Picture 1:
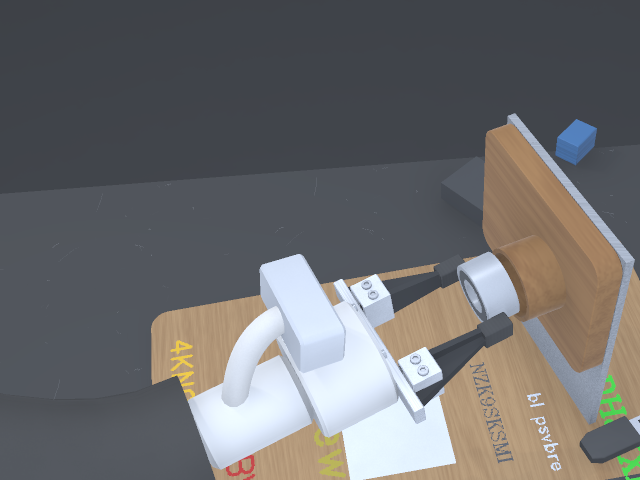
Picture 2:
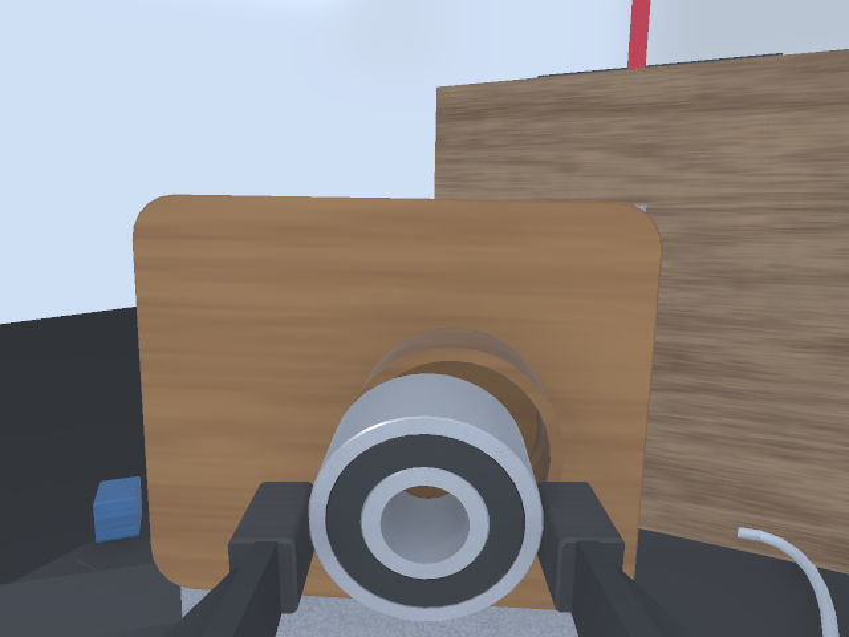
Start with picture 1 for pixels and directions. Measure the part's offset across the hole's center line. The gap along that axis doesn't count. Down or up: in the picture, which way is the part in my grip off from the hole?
up
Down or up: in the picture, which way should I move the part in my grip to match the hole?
down
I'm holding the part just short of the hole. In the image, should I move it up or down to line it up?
down
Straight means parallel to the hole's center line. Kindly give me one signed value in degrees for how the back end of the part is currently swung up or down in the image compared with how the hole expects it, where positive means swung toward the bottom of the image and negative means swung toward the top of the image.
+4.8°
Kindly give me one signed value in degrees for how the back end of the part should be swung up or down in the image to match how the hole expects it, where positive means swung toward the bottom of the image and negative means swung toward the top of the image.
-4.8°
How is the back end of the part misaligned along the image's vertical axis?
Tilted down
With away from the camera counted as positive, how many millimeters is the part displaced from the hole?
3 mm
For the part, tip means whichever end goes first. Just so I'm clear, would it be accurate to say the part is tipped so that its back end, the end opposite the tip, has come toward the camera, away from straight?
No
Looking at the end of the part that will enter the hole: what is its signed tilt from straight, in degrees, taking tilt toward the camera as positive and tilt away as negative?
4.1°
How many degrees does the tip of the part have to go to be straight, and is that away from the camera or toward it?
4.1°, away from the camera
